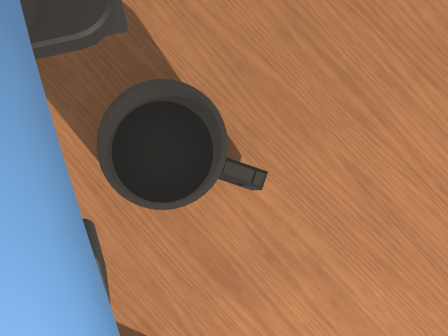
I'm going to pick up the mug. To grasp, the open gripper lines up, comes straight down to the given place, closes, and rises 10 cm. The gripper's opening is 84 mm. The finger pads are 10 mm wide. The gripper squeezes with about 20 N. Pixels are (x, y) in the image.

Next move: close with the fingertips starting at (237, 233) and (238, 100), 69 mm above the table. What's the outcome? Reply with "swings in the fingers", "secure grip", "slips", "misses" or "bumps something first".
secure grip
